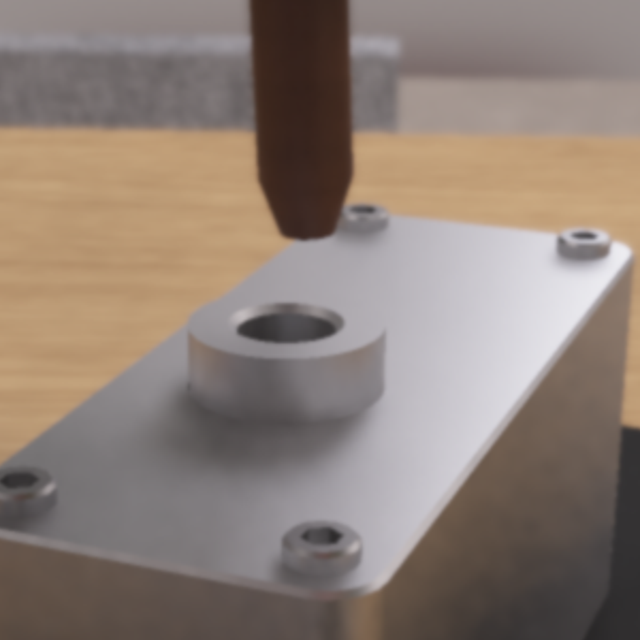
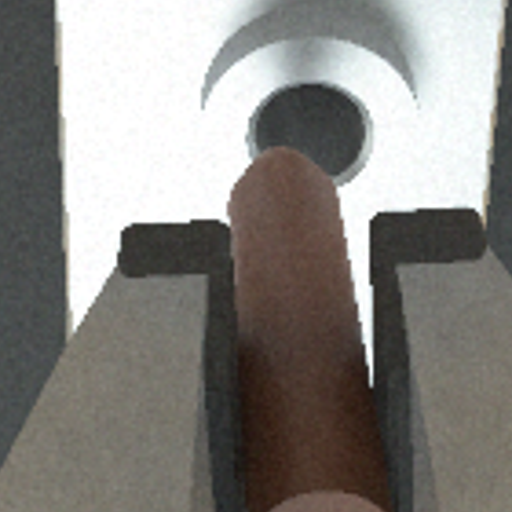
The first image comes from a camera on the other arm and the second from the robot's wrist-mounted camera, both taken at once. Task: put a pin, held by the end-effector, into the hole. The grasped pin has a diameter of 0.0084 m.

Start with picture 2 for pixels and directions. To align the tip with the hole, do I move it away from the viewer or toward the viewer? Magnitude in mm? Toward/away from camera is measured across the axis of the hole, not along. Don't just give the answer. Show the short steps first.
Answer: Picture 2: tip at [279, 175], hole at [310, 138]
Picture 1: tip at [307, 231], hole at [286, 322]
Let g be the gap along the axis, d the offset away from picture 2's camera, and s the offset to the right in picture 2
s ≈ -2.5 mm
In picture 2 it looks 2.7 mm out along the axis: 0.47 g + 0.88 d + 0.02 s = 2.7
In picture 1 it looks 7.9 mm out along the axis: 0.94 g + 0.33 d + 0.11 s = 7.9
Solving: g = 9.4 mm, d = -1.9 mm
Answer: 1.9 mm away
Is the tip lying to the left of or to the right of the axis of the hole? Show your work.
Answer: Tip at [279, 175], hole at [310, 138]
Gap along the axis ≈ 9.4 mm
Pushed straight in, it lands at [278, 119]
Its miss has a component of 31.4 px to the left
Scale that way ≈ 12.38 px/mm
Offset = 31.4 / 12.38 = 2.5 mm
Answer: left
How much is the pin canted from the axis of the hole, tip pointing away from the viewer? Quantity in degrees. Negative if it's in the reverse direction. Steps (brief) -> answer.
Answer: If it were straight, the pin would be seen about 29° from end-on
It's seen about 28° from end-on
Its tail end leans 29 - 28 = 1° toward the viewer, so its tip points away from the viewer
Answer: 1
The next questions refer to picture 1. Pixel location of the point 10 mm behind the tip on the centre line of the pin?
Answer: [303, 119]
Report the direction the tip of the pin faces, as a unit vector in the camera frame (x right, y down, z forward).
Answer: [0.05, 0.92, 0.40]
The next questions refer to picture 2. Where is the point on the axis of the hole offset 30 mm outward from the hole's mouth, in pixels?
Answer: [323, 346]
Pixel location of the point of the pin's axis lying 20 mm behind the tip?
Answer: [296, 315]
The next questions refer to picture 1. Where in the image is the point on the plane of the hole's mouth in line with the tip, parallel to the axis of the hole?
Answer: [306, 332]
